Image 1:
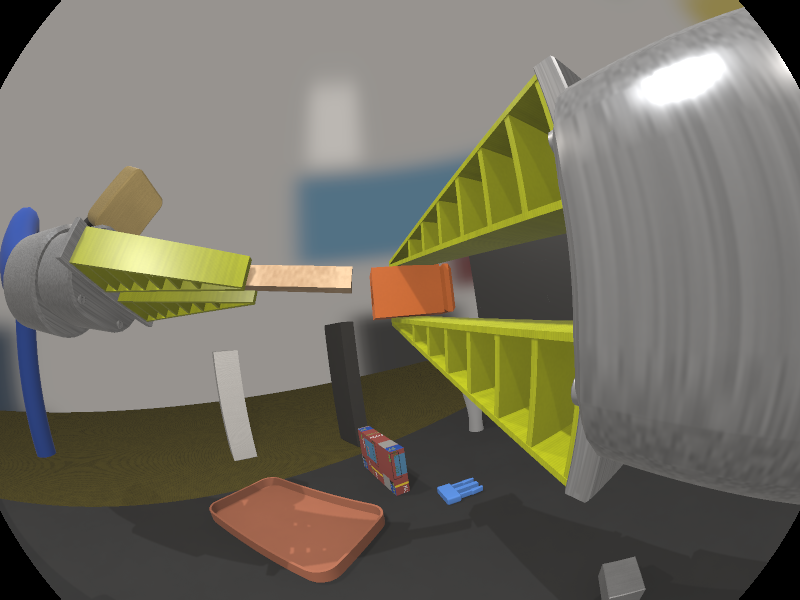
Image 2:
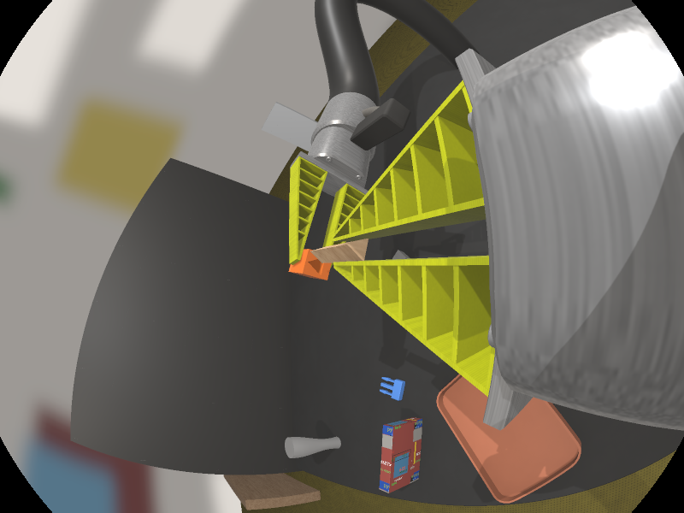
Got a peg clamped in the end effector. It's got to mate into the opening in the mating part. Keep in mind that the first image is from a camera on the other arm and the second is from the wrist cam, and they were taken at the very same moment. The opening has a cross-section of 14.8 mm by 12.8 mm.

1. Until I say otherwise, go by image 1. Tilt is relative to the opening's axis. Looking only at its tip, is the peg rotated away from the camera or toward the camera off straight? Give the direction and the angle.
Toward the camera, 2°

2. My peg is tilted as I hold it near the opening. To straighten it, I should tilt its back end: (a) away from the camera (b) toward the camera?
b

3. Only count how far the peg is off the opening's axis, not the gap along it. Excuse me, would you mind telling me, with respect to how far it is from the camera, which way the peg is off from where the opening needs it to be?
Too near the camera

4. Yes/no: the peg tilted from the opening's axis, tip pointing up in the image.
No

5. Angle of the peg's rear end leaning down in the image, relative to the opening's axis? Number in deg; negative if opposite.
-6

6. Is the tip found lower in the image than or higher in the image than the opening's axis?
Higher

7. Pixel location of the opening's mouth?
(372, 295)

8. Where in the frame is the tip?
(351, 282)

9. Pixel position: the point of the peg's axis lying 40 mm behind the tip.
(260, 280)

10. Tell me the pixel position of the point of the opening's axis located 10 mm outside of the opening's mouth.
(349, 297)

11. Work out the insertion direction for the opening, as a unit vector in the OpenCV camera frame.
[0.98, -0.08, 0.15]

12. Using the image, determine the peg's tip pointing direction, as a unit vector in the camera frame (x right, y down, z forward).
[0.99, 0.03, 0.13]

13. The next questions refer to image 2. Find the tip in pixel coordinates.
(319, 253)

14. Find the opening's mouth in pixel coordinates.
(318, 264)

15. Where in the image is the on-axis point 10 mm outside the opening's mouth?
(324, 265)

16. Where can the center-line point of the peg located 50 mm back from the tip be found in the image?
(350, 249)

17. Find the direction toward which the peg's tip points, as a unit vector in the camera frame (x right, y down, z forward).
[-0.41, 0.03, 0.91]

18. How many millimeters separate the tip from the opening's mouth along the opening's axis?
8.5 mm

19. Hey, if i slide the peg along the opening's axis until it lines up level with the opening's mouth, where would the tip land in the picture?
(314, 254)

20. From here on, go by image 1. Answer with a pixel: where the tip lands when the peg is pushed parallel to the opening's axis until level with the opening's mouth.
(371, 281)
